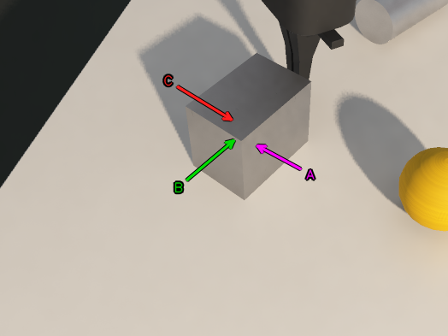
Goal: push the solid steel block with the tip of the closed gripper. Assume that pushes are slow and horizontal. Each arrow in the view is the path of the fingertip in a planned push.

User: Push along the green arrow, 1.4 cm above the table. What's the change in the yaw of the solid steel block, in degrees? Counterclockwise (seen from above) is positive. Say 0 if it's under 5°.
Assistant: -26
